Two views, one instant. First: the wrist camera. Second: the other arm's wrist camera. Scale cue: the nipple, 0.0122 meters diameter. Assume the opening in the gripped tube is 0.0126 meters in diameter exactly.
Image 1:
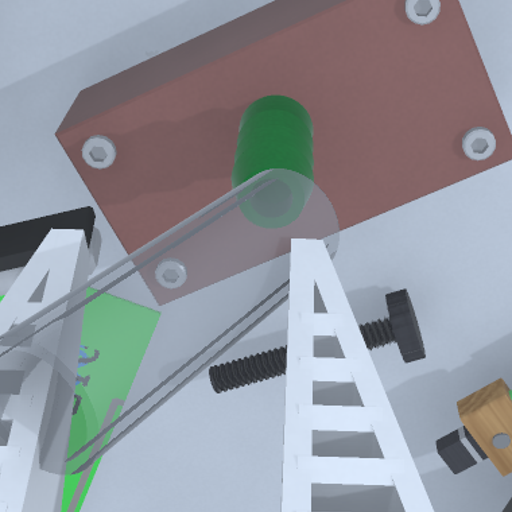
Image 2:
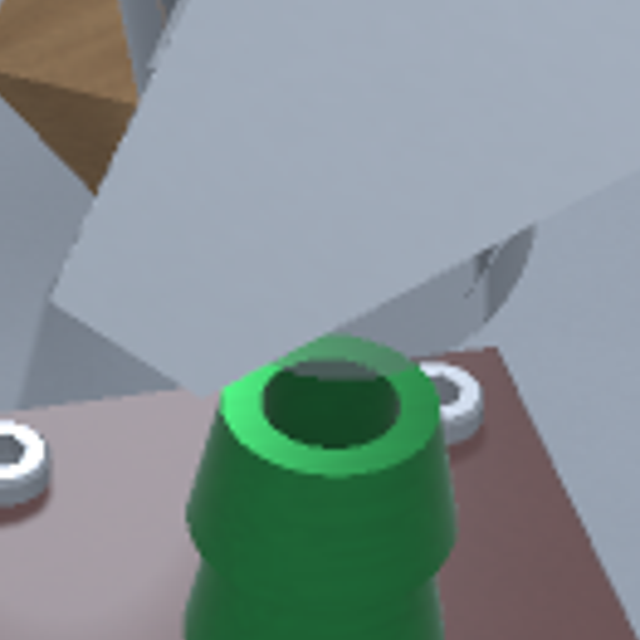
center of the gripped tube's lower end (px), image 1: [289, 222]
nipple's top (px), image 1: [271, 198]
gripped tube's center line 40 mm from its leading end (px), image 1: [100, 360]
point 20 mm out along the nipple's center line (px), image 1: [266, 262]
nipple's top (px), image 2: [330, 403]
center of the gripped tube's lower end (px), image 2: [350, 209]
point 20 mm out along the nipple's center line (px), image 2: [361, 3]
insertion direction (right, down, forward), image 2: [-0.02, 0.69, 0.72]
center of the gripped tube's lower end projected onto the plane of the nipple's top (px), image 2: [338, 364]
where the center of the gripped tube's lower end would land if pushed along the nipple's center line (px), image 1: [290, 197]
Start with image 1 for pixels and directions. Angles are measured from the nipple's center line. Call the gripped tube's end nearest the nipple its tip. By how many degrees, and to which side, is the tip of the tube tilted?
29° to the right
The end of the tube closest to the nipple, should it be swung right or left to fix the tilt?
It should be swung left.
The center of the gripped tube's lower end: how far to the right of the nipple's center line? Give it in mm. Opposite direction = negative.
2.7
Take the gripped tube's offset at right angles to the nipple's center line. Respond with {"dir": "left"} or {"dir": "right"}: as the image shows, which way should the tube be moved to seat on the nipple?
{"dir": "left"}
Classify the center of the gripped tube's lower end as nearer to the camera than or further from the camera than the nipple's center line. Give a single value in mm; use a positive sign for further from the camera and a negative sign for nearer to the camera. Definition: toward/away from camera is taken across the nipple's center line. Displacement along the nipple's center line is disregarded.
-0.3
